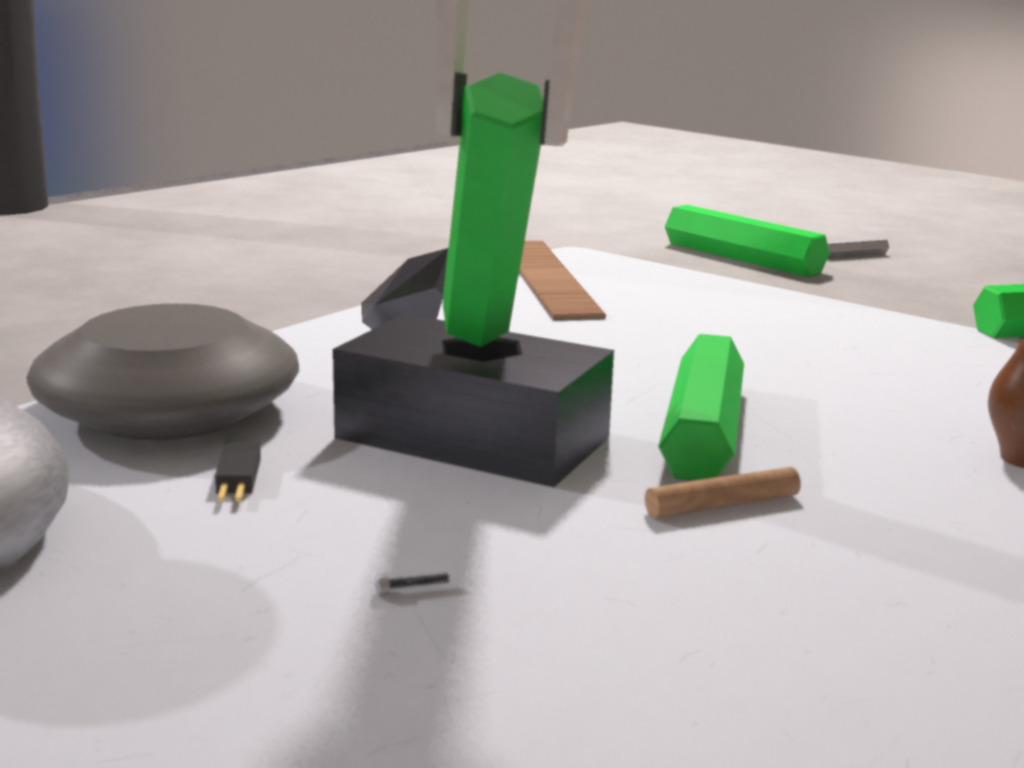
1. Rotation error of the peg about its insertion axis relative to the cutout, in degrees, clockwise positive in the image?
-7
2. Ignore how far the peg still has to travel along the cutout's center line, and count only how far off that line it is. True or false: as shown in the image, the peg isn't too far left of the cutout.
False
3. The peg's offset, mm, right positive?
-2 mm
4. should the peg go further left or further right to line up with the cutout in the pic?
further right
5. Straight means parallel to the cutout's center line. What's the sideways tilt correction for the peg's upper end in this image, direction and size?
Left, 5°
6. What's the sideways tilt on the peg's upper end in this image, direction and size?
Right, 5°
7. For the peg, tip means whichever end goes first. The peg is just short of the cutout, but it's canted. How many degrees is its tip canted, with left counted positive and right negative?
+5°
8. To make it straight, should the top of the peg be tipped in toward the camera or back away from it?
It should be tipped 32 degrees back away from the camera.
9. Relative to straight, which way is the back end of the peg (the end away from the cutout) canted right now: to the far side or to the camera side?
Camera side
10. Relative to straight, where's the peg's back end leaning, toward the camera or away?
It's leaning toward the camera.
